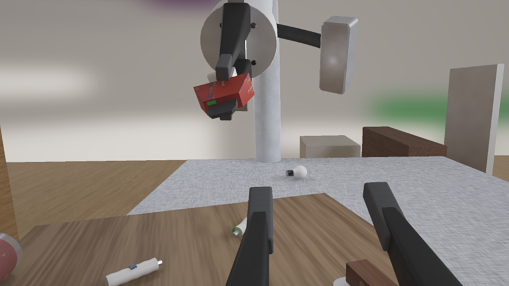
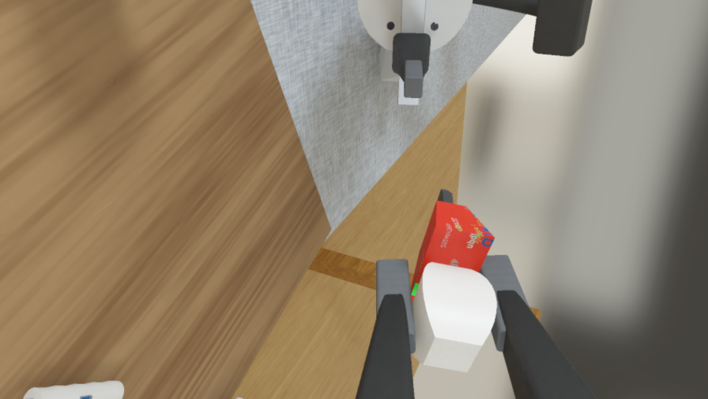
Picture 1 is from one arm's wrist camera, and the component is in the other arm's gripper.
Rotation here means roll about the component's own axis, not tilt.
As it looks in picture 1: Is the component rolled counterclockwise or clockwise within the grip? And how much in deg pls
14 deg counterclockwise
